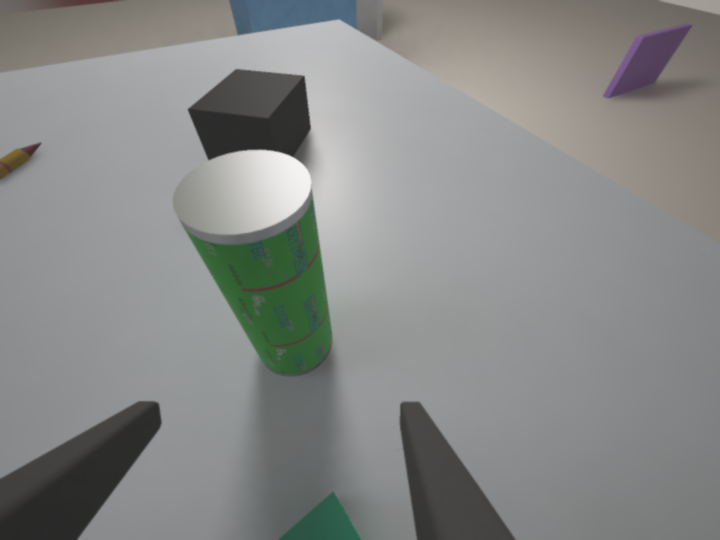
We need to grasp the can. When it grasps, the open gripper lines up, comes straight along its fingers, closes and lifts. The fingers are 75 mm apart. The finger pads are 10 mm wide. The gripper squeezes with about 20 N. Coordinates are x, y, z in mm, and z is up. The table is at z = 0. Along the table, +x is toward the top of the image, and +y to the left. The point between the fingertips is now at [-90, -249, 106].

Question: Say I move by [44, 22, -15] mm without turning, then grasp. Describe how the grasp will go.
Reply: The fingers miss it, and close on air.

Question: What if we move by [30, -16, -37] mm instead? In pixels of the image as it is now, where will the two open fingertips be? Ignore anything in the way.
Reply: [258, 366] and [421, 366]

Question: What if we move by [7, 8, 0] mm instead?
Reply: [143, 392] and [373, 392]

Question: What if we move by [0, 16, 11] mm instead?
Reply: [87, 403] and [348, 403]

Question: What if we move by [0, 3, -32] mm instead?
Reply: [193, 436] and [385, 436]
